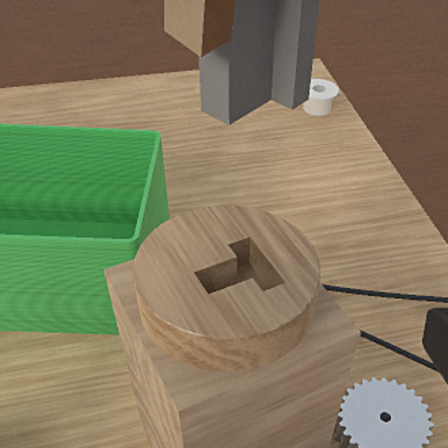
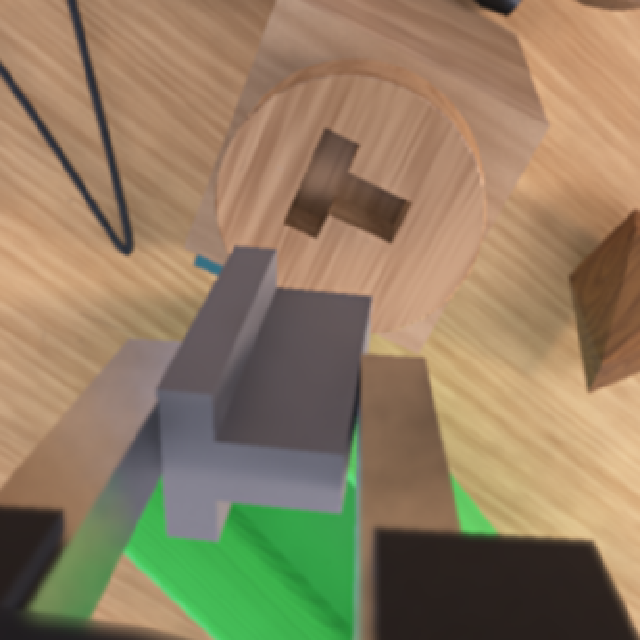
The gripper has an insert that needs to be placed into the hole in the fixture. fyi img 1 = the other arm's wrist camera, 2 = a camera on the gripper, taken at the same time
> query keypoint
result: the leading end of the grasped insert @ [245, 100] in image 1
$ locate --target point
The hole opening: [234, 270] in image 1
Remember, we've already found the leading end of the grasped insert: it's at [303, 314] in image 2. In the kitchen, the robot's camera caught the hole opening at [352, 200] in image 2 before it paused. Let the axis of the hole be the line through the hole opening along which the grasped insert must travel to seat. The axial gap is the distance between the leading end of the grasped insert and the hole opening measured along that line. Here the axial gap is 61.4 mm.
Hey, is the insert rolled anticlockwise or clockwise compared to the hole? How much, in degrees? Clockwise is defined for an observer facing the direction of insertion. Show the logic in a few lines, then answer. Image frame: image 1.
Across its tip, its midline runs from [212, 84] to [281, 117]
Matched to the hole, that would run from [225, 79] to [267, 122]
So it's rolled about 21° anticlockwise
Final answer: anticlockwise, 21°
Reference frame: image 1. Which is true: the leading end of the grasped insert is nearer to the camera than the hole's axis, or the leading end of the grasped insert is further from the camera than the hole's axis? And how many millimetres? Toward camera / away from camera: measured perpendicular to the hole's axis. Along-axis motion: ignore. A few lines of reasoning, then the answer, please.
Image 1: tip at [245, 100], hole at [234, 270]
Image 2: tip at [303, 314], hole at [352, 200]
Let g be the gap along the axis, d the offset away from image 1's camera, and s the offset to the right in image 1
s ≈ 2.6 mm
In image 1 it looks 44.1 mm out along the axis: 0.7 g + 0.71 d - 0.01 s = 44.1
In image 2 it looks -2.9 mm across the axis (right is positive): -0.6 d - 0.8 s = -2.9
Solving: g = 61.7 mm, d = 1.4 mm
Final answer: further, 1.4 mm
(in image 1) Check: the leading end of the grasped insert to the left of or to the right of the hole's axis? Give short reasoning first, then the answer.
Tip at [245, 100], hole at [234, 270]
Gap along the axis ≈ 61.4 mm
Pushed straight in, it lands at [242, 268]
Its miss has a component of 7.7 px to the right
Scale that way ≈ 2.93 px/mm
Offset = 7.7 / 2.93 = 2.6 mm
Final answer: right
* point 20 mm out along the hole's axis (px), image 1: [235, 225]
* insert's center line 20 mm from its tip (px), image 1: [247, 19]
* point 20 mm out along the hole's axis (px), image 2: [343, 232]
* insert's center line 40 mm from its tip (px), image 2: [260, 450]
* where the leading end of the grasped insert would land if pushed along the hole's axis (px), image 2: [341, 194]
